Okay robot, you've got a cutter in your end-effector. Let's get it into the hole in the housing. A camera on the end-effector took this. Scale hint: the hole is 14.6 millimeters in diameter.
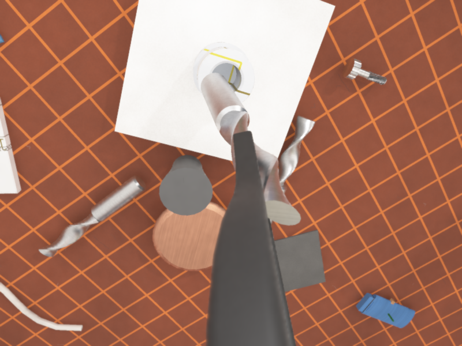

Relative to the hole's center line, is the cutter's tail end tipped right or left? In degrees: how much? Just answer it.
7° right
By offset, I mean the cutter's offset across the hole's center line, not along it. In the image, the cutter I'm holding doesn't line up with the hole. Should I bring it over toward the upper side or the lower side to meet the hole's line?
upper
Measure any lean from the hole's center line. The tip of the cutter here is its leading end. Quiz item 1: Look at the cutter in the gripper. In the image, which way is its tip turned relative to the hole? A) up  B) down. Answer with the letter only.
A
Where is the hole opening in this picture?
[226, 79]
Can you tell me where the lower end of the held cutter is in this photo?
[213, 85]
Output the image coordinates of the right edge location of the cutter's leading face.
[224, 85]
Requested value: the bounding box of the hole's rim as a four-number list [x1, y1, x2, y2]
[210, 63, 241, 95]
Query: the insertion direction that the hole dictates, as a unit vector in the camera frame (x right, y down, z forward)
[-0.09, -0.38, 0.92]
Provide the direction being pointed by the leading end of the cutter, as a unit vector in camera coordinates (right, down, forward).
[-0.21, -0.54, 0.81]
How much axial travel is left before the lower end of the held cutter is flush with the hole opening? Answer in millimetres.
Unclear from nearly end-on: probably 3 to 20 mm. A side view would settle it.
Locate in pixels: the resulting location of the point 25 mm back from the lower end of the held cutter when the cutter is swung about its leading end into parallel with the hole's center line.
[217, 95]
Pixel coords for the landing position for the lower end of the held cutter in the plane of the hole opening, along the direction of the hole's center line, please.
[212, 82]
